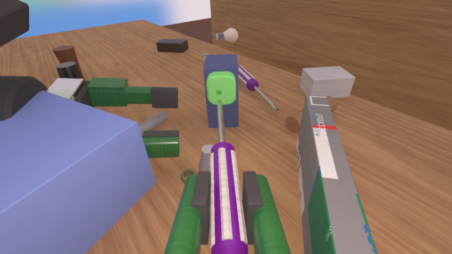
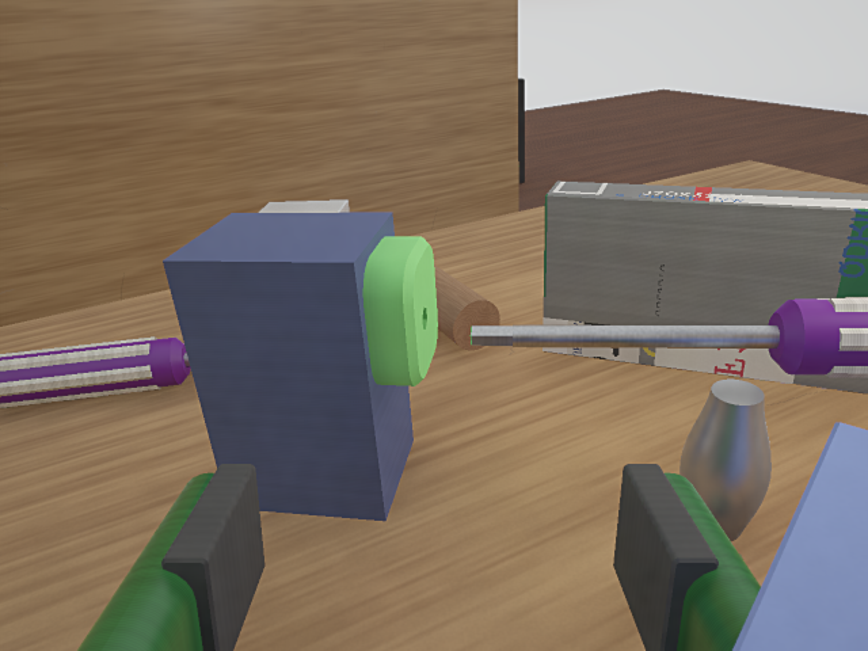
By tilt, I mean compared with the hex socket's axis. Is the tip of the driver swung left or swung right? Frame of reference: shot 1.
It's swung left.
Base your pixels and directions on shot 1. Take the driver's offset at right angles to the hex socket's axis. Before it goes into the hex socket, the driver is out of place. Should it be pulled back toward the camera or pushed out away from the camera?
Pulled back
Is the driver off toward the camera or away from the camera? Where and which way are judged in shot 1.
away from the camera
